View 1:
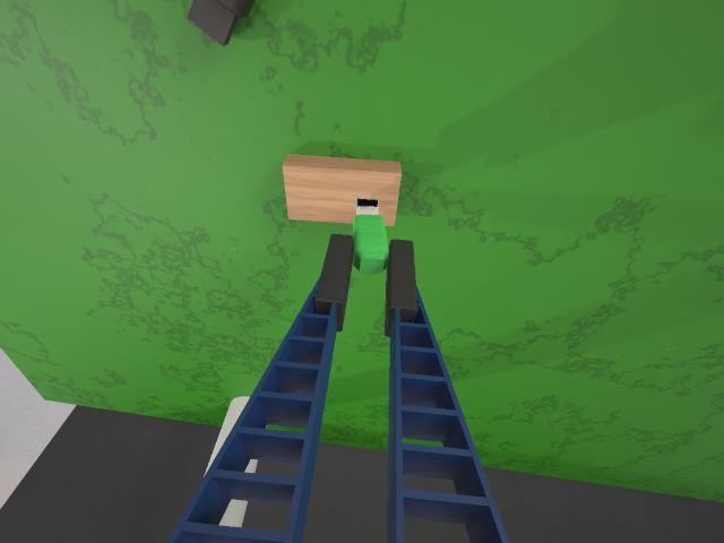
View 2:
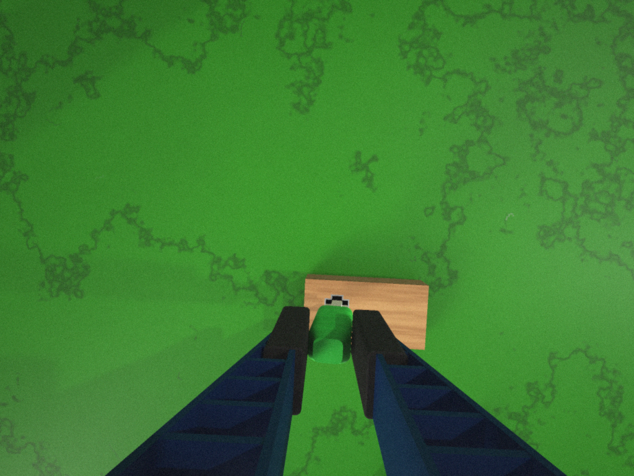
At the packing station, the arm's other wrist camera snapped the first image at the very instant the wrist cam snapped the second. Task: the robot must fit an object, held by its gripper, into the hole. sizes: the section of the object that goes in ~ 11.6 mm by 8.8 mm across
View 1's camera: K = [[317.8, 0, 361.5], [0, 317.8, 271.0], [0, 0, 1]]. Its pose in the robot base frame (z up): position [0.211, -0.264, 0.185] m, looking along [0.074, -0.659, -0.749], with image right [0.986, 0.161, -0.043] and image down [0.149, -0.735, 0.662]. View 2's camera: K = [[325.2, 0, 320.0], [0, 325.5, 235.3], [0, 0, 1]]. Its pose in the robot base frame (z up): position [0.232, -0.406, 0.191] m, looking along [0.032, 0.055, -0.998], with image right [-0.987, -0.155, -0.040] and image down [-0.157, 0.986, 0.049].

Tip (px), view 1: [367, 211]
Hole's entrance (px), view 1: [367, 204]
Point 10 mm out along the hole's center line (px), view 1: [366, 213]
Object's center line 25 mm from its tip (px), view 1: [369, 235]
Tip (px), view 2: [336, 310]
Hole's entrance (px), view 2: [336, 306]
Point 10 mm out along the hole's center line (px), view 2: [336, 311]
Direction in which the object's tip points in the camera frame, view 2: [0.12, -0.07, 0.99]
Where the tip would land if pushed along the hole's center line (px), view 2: [336, 306]
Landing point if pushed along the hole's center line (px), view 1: [367, 204]

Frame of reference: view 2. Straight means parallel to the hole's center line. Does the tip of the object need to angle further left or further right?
Further left

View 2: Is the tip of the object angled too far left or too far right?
Too far right

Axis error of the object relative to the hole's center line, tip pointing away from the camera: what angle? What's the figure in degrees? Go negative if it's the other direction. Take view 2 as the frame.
-1

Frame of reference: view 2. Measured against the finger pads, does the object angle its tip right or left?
Right

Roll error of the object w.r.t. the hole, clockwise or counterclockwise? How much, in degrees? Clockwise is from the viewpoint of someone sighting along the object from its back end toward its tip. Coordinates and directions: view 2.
0°
